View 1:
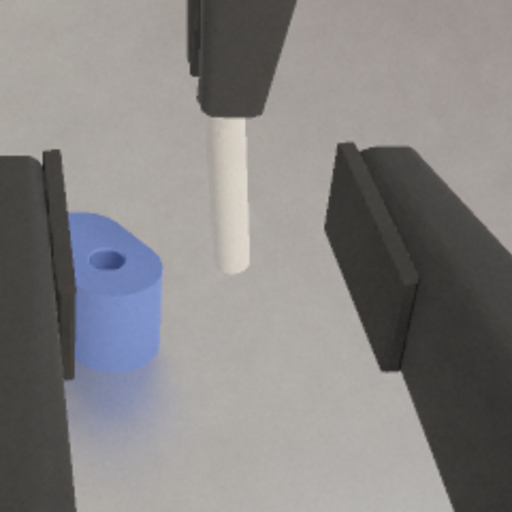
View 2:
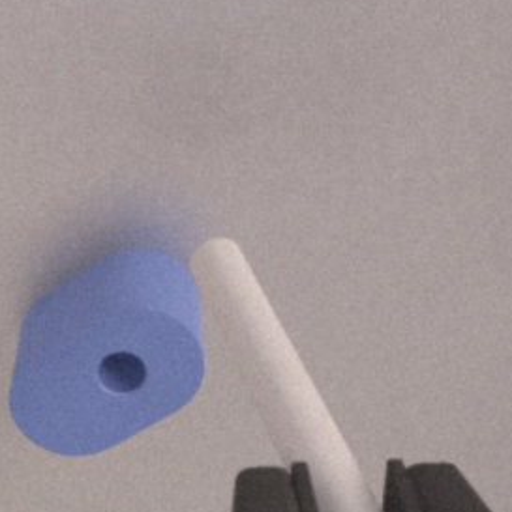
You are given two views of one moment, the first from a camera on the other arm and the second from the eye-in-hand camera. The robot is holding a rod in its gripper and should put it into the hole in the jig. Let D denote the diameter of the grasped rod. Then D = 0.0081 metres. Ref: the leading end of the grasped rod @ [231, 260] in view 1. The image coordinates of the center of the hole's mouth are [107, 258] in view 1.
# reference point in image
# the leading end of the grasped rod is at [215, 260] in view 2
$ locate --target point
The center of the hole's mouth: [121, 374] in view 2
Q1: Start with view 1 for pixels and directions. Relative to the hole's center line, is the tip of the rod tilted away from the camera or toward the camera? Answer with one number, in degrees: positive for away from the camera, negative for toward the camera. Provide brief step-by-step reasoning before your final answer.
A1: If it were straight, the rod would be seen about 54° from end-on
It's seen about 41° from end-on
Its rear end leans 54 - 41 = 13° toward the camera, so its tip points away from the camera
So: 13
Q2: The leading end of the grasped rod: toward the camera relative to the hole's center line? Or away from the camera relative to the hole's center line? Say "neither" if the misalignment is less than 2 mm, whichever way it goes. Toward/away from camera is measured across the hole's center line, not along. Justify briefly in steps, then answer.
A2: View 1: tip at [231, 260], hole at [107, 258]
View 2: tip at [215, 260], hole at [121, 374]
Let g be the gap along the axis, d the offset away from view 1's camera, and s the offset to the right in view 1
s ≈ 28.9 mm
In view 1 it looks 0.5 mm out along the axis: 0.81 g + 0.58 d - 0.03 s = 0.5
In view 2 it looks 14.0 mm across the axis (right is positive): -1.0 d + 0.07 s = 14.0
Solving: g = 10.3 mm, d = -12.0 mm
So: Toward
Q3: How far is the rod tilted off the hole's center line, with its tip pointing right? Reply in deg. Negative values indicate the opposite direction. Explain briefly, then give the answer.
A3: Tip at [231, 260]
30 mm back along its center line: [227, 167]
If it were straight, that would be at [240, 146]
The difference has a component of 13.7 px left
At about 4.79 px/mm, that's 13.7 / 4.79 = 2.9 mm
Its rear end leans asin(2.9 / 30) = 6° that way, so its tip points right
So: 6
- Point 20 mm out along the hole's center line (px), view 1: [108, 189]
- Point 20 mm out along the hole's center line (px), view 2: [119, 439]
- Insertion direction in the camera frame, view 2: [-0.01, -0.58, 0.81]
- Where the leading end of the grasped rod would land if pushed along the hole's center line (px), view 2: [212, 231]
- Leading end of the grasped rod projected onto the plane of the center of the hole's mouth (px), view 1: [228, 297]
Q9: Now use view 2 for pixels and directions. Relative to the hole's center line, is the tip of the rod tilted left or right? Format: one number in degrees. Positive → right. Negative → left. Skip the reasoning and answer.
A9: -13
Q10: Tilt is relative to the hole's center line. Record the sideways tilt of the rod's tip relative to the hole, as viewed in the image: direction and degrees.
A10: Left, 13°
